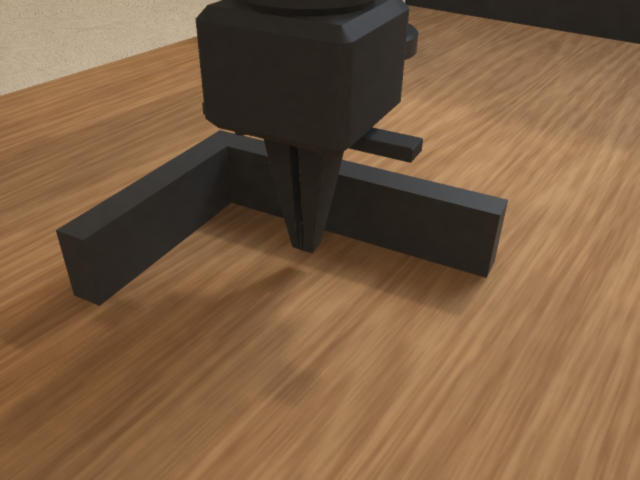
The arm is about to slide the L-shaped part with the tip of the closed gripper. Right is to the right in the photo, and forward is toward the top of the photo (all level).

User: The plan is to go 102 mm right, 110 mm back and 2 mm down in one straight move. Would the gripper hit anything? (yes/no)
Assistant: no
